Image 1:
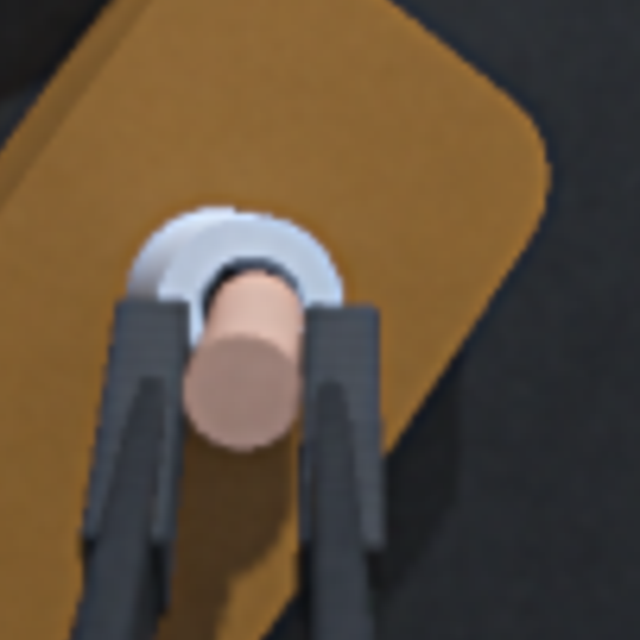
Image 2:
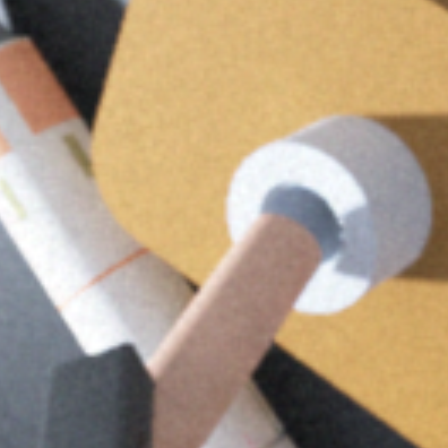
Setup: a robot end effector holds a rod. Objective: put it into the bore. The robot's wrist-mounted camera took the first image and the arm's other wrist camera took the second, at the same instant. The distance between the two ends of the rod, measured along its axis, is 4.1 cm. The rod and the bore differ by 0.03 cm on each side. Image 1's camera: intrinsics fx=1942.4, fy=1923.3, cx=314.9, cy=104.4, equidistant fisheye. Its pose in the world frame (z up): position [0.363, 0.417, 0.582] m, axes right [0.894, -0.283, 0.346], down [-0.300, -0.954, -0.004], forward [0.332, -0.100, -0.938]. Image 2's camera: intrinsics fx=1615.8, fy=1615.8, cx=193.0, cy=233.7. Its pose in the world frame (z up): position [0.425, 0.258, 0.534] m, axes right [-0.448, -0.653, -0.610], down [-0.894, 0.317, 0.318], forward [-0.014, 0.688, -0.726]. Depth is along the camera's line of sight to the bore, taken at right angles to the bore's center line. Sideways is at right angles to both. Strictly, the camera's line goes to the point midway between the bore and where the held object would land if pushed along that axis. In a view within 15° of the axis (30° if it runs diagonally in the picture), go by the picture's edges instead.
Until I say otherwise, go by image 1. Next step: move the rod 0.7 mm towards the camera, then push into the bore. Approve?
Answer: No. That move goes the wrong way. Tilt the rod's tail end 8 degrees up in the image and 18 degrees away from the camera, pivoting on its tip. Shift the rod 0.7 mm away from the camera. Then guide it straight in.
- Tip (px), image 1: (256,319)
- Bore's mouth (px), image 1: (251,313)
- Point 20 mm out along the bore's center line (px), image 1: (318,333)
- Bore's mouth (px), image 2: (300,229)
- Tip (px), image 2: (283,246)
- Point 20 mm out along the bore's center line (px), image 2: (194,288)
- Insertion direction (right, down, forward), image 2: [0.61, -0.32, 0.73]
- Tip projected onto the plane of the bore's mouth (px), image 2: (303,235)
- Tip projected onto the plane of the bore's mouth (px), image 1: (243,315)

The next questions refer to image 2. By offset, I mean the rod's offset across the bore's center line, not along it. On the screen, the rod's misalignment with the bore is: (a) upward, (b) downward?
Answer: (b) downward

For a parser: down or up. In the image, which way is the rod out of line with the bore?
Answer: down
